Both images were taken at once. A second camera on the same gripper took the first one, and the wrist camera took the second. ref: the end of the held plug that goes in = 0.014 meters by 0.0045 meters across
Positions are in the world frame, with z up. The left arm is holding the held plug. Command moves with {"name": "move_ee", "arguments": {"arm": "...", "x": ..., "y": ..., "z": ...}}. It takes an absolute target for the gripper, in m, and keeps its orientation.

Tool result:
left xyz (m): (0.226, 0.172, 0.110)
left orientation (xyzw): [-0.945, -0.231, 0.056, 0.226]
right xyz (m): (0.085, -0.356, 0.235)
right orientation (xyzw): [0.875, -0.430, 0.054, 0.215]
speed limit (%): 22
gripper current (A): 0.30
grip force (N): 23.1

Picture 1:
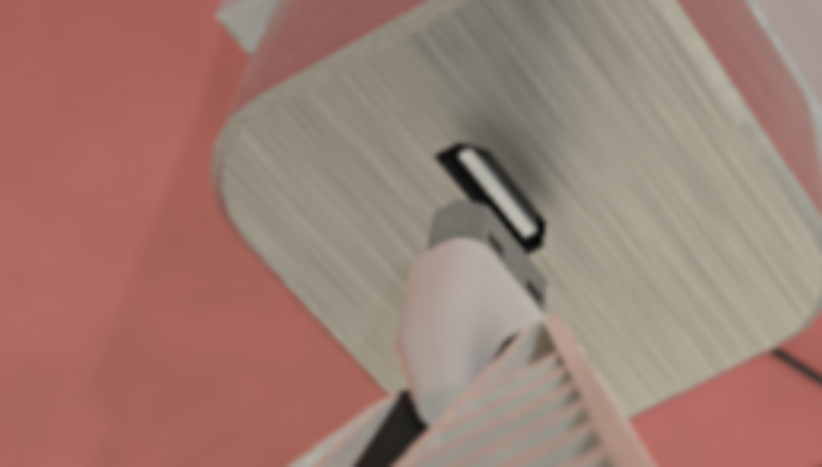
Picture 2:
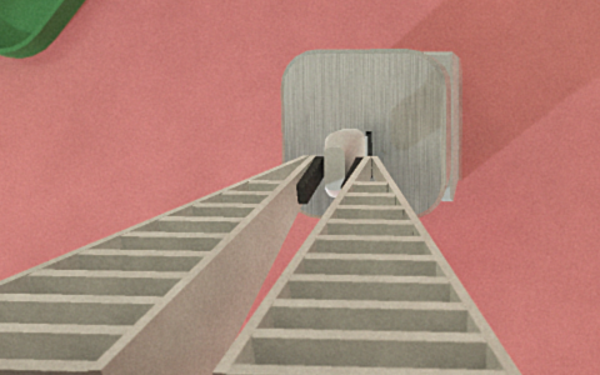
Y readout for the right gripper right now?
-0.356 m
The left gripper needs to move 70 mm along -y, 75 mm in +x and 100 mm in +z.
{"name": "move_ee", "arguments": {"arm": "left", "x": 0.301, "y": 0.102, "z": 0.210}}
